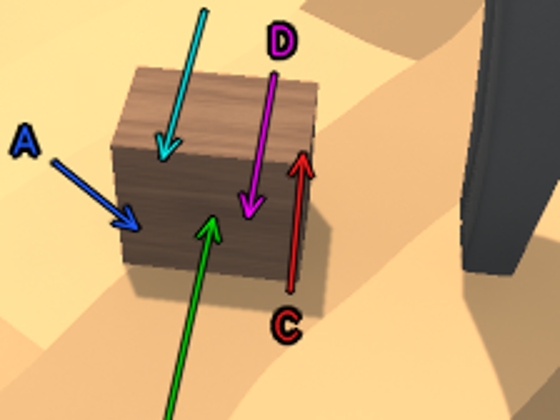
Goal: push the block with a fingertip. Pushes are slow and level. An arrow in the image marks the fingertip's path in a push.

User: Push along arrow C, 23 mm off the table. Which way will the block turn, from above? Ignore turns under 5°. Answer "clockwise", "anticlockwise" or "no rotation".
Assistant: anticlockwise
